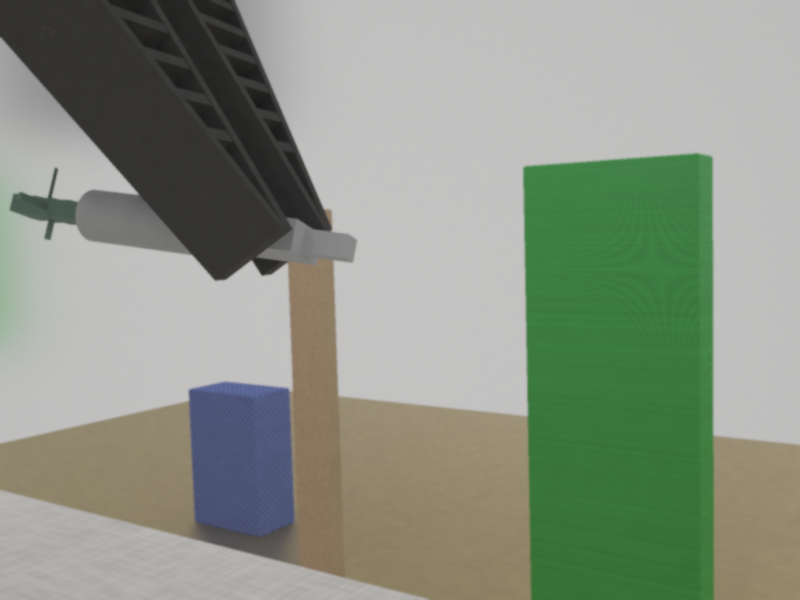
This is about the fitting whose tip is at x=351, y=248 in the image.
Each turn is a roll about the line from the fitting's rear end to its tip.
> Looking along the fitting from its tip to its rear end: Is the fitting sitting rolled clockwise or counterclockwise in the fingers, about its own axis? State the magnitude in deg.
Clockwise, 14.2°

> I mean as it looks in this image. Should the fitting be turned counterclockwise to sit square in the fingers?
Yes

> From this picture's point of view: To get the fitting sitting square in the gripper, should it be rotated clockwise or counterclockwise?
Counterclockwise
